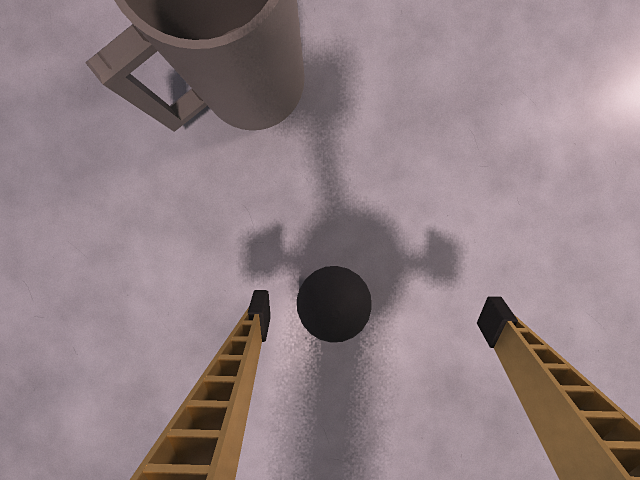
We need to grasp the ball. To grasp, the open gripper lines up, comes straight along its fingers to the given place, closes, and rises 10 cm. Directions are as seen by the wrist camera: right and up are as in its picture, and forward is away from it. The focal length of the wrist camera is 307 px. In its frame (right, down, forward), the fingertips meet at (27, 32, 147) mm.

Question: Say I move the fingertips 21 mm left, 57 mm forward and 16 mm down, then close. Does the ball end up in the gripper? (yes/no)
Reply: yes

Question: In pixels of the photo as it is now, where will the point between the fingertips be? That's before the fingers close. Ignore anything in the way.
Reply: (329, 312)
